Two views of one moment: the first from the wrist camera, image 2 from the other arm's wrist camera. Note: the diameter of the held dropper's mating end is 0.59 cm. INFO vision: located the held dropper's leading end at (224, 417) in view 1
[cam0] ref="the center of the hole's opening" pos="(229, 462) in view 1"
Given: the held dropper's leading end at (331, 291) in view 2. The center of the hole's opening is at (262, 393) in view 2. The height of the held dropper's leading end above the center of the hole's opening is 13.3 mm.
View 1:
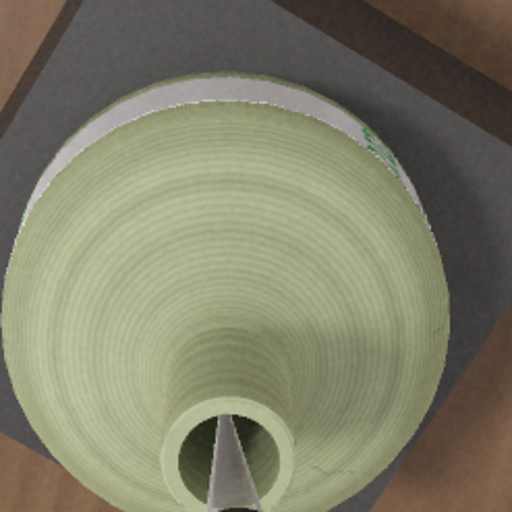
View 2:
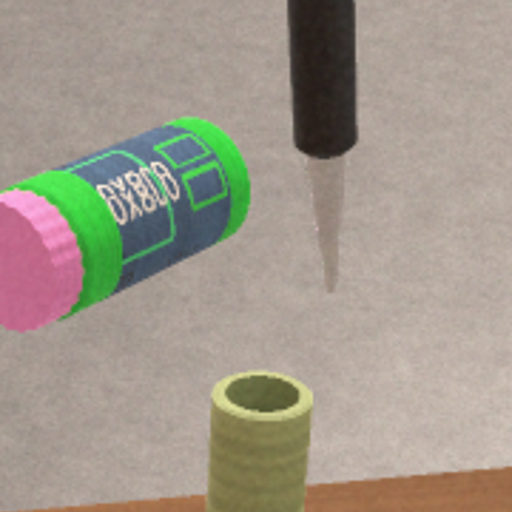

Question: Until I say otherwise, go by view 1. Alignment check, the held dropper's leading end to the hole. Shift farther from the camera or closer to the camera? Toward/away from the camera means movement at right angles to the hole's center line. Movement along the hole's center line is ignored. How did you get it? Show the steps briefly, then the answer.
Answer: View 1: tip at (224, 417), hole at (229, 462)
View 2: tip at (331, 291), hole at (262, 393)
Let g be the gap along the axis, d the offset away from view 1's camera, and s the offset to the right in view 1
s ≈ -0.3 mm
In view 1 it looks -4.2 mm out along the axis: 0.38 g + 0.93 d = -4.2
In view 2 it looks 14.4 mm out along the axis: 0.88 g - 0.25 d - 0.4 s = 14.4
Solving: g = 13.4 mm, d = -10.0 mm
So: farther

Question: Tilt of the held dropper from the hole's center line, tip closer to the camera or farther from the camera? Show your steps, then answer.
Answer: If it were straight, the held dropper would be seen about 21° from end-on
It's seen about 30° from end-on
Its back end leans 30 - 21 = 9° farther from the camera, so its tip points closer to the camera
So: closer
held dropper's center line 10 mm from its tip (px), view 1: (230, 472)
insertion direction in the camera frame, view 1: [0.00, -0.29, 0.96]
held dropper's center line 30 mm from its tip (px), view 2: (323, 83)
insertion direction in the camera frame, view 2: [-0.01, 0.86, 0.51]
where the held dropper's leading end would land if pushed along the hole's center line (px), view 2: (323, 378)
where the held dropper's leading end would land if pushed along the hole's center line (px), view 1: (223, 369)
